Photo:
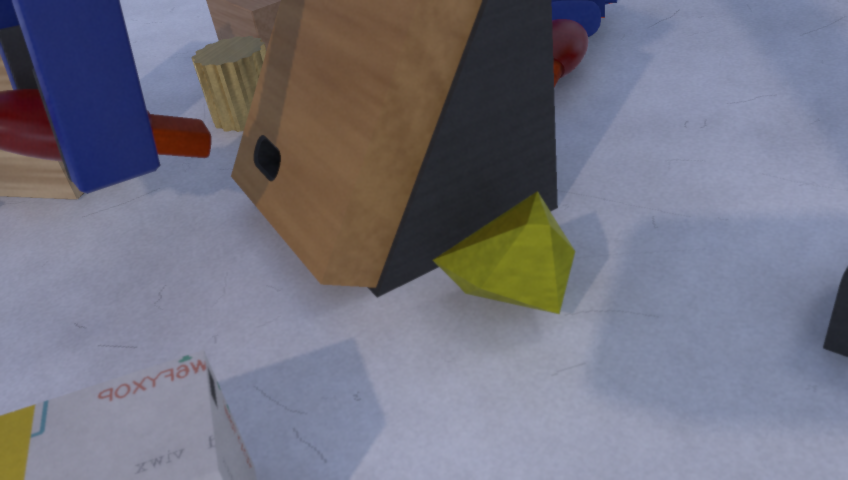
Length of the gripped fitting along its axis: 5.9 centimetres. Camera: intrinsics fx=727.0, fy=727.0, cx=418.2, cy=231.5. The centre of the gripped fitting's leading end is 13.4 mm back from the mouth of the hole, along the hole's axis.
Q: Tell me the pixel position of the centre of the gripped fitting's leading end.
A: (204, 138)
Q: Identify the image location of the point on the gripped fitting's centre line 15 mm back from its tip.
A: (107, 129)
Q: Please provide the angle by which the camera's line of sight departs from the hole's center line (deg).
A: 65.0
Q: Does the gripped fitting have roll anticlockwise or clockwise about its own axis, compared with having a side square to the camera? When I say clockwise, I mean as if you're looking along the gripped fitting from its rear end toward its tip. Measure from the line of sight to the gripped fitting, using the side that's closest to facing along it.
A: Clockwise
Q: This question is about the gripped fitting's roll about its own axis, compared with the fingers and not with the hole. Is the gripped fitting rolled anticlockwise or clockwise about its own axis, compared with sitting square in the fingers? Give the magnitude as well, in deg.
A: 0.7° anticlockwise
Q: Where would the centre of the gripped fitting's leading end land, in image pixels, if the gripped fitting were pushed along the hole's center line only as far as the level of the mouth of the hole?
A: (277, 151)
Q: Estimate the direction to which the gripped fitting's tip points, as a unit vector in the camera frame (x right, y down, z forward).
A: [0.87, 0.03, 0.50]
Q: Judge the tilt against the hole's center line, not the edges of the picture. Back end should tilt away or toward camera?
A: toward
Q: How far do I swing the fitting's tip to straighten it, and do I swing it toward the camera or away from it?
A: 7.3°, away from the camera
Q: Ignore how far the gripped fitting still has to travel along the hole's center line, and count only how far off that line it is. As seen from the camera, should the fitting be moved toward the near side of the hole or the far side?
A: far
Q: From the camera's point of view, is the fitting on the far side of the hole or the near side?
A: The near side
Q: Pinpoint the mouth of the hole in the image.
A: (266, 157)
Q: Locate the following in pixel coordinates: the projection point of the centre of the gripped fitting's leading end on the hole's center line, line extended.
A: (195, 145)
